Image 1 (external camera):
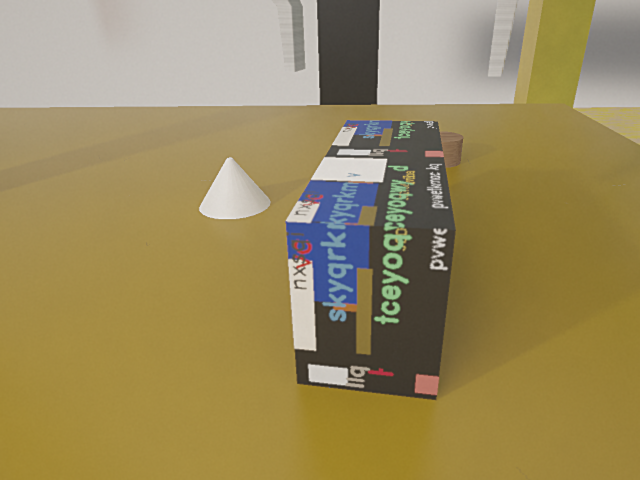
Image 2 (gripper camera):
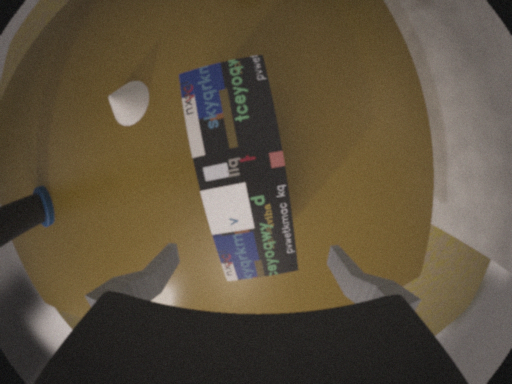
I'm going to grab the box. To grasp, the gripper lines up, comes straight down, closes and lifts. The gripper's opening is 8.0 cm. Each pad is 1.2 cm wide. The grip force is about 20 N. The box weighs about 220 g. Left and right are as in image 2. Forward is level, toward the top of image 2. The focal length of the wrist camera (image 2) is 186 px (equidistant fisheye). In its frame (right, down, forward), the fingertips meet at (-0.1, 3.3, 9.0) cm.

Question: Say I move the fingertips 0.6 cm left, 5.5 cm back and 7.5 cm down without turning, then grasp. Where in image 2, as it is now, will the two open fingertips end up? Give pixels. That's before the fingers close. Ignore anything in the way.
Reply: (209, 260) and (288, 261)

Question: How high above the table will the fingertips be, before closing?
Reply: 5.4 cm

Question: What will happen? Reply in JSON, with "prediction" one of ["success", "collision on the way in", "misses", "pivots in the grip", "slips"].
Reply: {"prediction": "slips"}

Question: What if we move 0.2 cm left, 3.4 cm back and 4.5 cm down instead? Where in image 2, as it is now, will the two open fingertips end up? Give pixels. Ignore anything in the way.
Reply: (202, 259) and (300, 261)

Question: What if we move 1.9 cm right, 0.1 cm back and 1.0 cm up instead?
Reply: (209, 269) and (367, 262)

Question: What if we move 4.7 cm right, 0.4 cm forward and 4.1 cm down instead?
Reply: (263, 219) and (363, 217)

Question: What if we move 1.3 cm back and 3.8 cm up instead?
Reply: (156, 323) and (349, 325)

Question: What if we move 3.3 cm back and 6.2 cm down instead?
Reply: (209, 247) and (298, 249)

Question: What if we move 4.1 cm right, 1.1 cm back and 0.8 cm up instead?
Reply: (254, 282) and (388, 268)

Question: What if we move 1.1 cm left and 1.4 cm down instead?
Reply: (170, 239) and (303, 243)

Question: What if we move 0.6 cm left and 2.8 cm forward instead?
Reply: (159, 202) and (325, 204)
